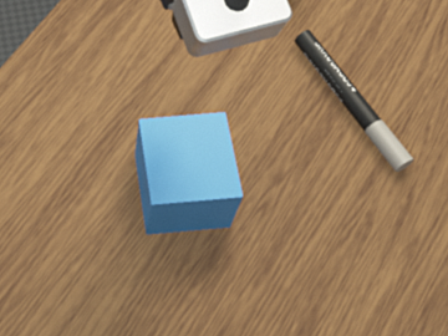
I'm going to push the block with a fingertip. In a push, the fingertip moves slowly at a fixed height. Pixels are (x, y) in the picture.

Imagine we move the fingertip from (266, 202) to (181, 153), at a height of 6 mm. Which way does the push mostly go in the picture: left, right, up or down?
left

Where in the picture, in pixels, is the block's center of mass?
(185, 174)

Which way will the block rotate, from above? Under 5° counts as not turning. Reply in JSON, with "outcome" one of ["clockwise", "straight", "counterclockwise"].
{"outcome": "counterclockwise"}
